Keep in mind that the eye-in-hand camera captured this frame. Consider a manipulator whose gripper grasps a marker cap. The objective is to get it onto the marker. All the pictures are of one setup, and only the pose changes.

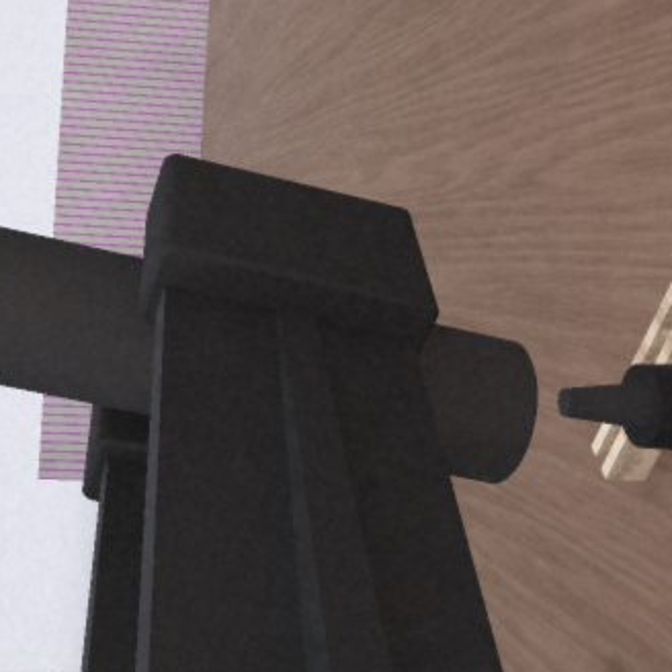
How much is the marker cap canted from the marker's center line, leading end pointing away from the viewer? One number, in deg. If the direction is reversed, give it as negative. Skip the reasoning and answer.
+5.0
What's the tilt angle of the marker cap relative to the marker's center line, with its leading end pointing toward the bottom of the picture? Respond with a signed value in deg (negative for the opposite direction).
+9.0
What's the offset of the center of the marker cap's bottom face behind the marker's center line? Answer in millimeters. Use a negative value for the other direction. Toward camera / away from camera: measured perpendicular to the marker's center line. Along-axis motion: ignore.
-5
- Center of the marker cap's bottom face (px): (502, 411)
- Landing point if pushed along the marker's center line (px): (584, 415)

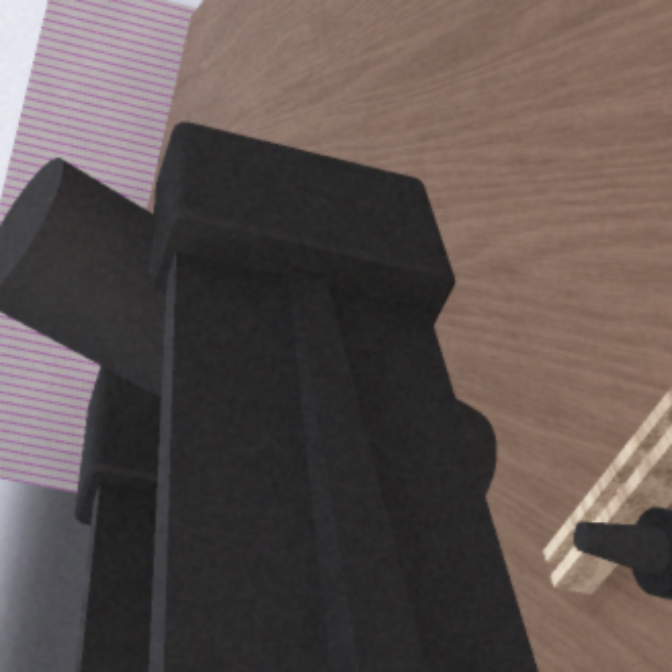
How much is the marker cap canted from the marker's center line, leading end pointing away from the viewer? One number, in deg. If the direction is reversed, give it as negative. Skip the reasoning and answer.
+16.3
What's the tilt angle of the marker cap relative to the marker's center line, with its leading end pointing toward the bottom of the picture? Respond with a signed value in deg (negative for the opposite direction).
+14.4
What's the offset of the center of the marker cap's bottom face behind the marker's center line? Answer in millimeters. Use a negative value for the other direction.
+5
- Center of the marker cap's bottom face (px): (446, 471)
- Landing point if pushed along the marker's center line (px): (560, 494)

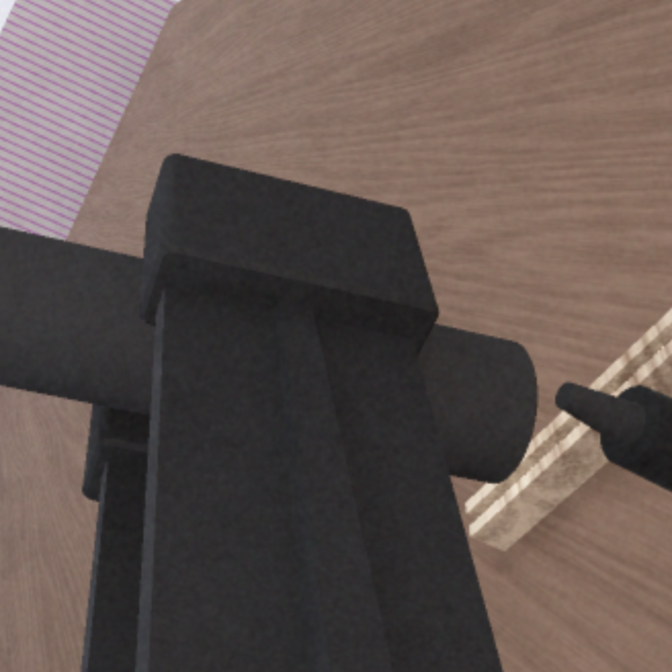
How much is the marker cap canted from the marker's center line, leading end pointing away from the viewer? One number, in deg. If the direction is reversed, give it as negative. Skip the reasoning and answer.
-3.5
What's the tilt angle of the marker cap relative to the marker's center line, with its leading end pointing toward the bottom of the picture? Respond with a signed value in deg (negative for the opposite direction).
-11.4
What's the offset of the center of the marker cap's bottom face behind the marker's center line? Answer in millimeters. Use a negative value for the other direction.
-3
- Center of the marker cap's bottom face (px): (502, 411)
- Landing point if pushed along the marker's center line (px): (561, 438)

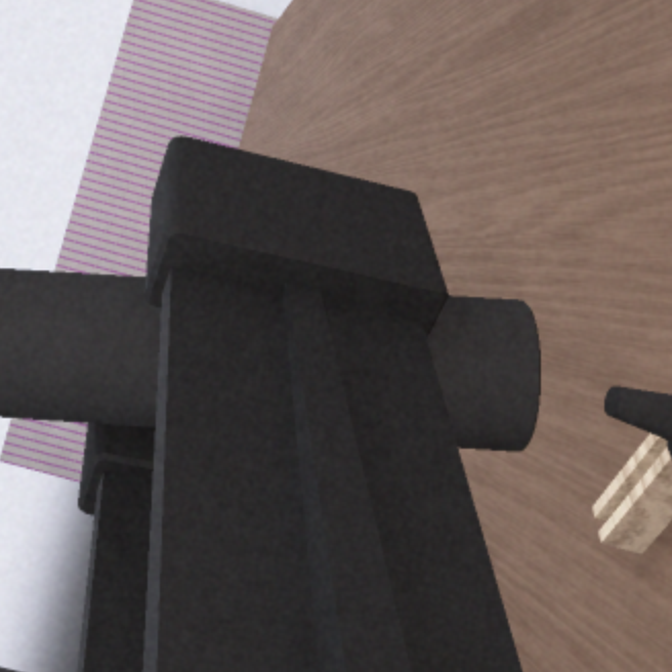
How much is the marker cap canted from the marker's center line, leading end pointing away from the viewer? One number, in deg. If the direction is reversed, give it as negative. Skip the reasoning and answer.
-8.0
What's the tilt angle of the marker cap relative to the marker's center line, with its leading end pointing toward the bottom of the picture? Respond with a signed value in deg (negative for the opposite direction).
-12.1
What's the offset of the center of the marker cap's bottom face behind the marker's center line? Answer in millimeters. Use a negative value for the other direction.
0
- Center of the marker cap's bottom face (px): (521, 375)
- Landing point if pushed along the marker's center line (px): (612, 400)

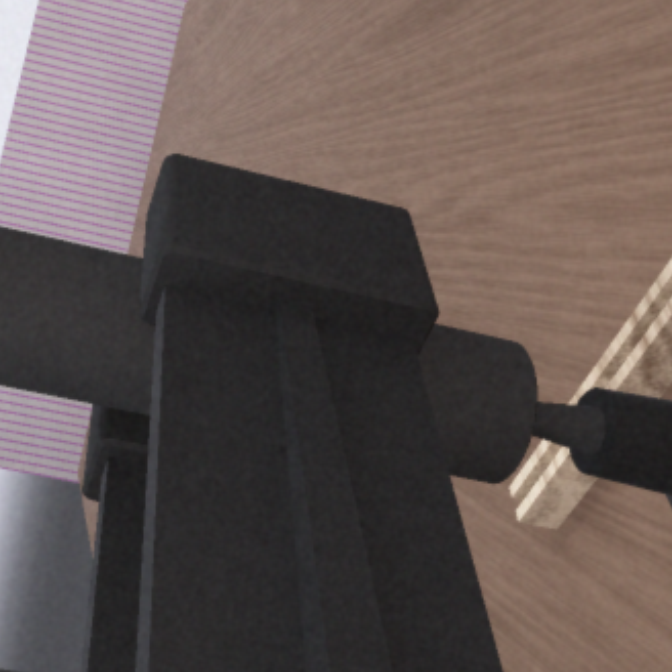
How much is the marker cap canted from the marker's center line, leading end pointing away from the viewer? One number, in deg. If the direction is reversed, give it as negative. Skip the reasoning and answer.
0.0
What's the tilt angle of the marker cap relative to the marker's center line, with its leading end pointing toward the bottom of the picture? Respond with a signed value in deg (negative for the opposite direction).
0.0
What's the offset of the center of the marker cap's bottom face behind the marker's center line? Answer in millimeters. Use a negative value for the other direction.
0
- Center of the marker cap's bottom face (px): (502, 411)
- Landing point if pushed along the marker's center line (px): (516, 414)

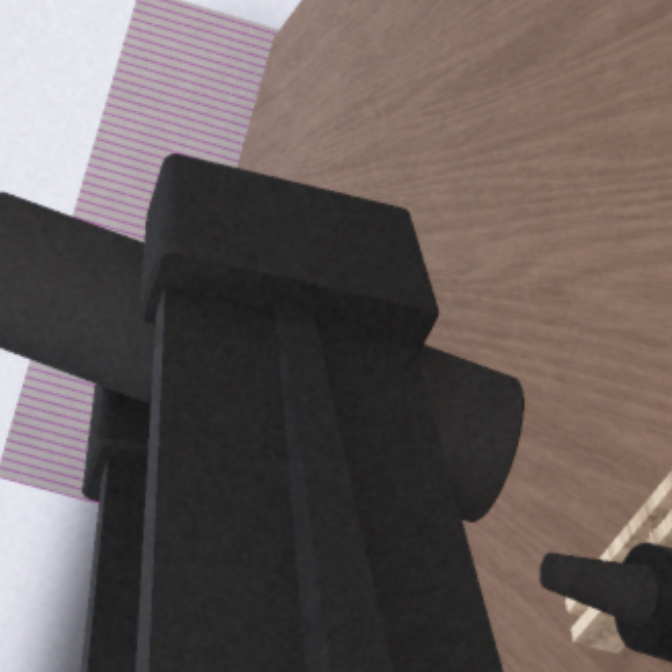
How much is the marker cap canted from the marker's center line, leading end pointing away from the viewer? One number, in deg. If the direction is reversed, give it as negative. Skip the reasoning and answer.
-5.5
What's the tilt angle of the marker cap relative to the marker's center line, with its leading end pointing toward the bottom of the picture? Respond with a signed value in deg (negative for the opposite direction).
+4.9
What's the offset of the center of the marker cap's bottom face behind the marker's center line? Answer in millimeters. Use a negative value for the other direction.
+12
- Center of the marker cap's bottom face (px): (493, 449)
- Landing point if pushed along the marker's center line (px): (516, 456)

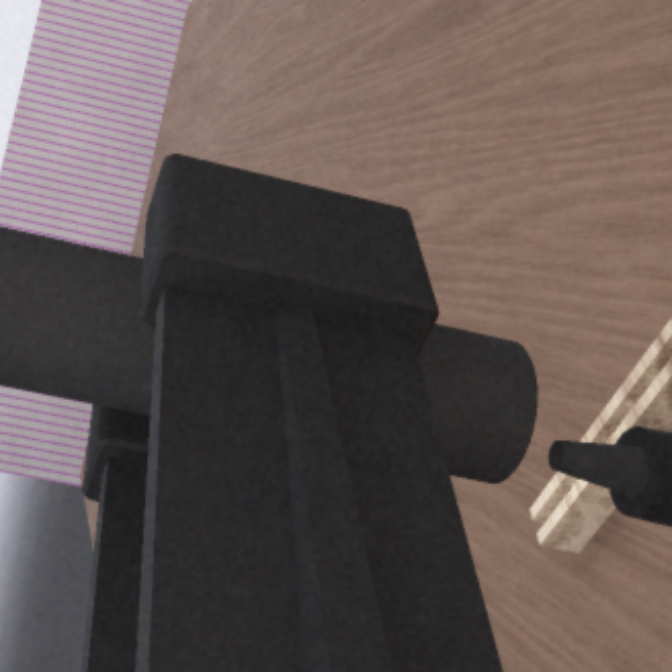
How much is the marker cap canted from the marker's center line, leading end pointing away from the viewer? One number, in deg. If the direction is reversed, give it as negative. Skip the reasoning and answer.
0.0
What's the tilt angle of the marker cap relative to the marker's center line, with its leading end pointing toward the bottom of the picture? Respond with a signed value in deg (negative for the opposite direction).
0.0
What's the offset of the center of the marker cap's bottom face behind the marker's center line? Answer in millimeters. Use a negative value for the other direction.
+3
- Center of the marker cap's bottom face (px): (502, 411)
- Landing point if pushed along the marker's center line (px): (545, 420)

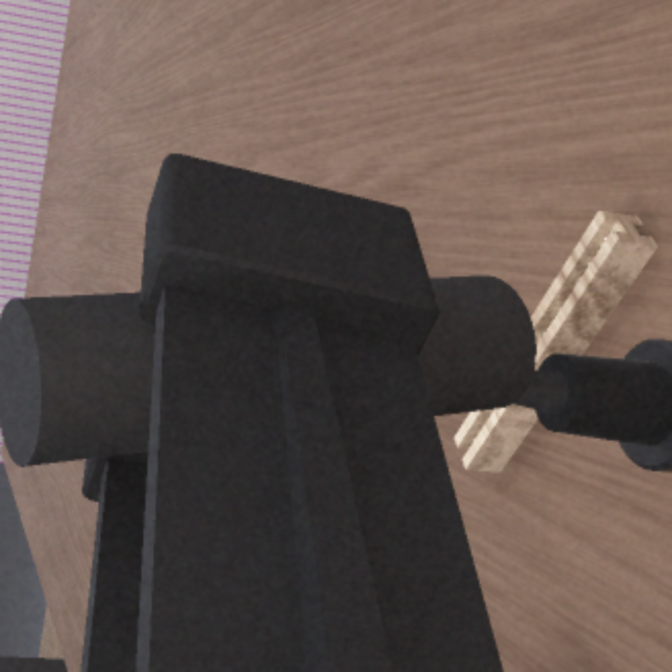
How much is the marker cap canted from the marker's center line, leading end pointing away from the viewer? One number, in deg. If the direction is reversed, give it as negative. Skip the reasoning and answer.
+10.7
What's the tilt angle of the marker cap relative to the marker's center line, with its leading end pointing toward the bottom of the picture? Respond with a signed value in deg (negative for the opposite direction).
-9.7
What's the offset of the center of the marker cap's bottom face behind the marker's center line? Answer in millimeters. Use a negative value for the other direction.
-4
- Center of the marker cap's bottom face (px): (490, 341)
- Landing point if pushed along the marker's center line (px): (511, 343)
